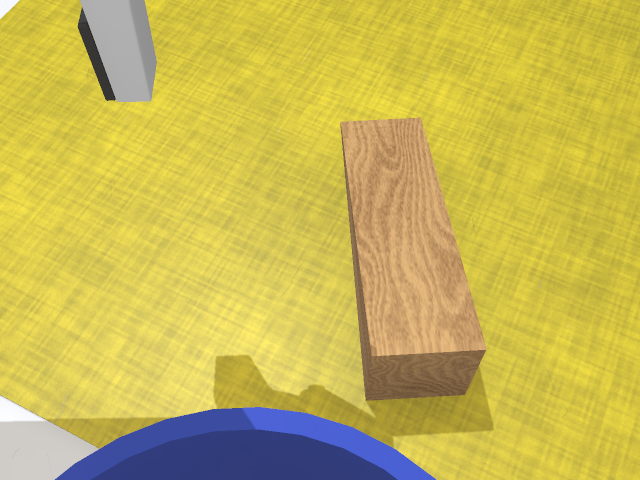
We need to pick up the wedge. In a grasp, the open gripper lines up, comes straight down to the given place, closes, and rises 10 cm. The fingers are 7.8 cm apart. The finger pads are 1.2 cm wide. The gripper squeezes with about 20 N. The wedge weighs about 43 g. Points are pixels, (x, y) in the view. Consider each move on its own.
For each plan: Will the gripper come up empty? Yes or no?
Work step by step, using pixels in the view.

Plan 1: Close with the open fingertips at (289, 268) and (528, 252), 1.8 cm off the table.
Way in: clear.
The fingers overlap it by 1.0 cm from their tips.
Width at the pads: 3.0 cm
Once gripped, the pads press on it head-on.
Weight: about 43 g
Center of mass: (404, 267), 0.1 cm horizontally from the middle of where it's gripped
The pads can hold that.
Answer: No

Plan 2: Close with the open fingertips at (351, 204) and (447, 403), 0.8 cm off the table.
Way in: a finger hits the wedge at (349, 191).
Answer: Yes

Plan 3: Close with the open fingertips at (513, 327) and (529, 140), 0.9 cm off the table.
Way in: clear.
Between the pads: nothing. They close 1.1 cm to the side of it.
Answer: Yes

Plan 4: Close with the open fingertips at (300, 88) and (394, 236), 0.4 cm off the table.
Way in: a finger hits the wedge at (397, 236).
Answer: Yes
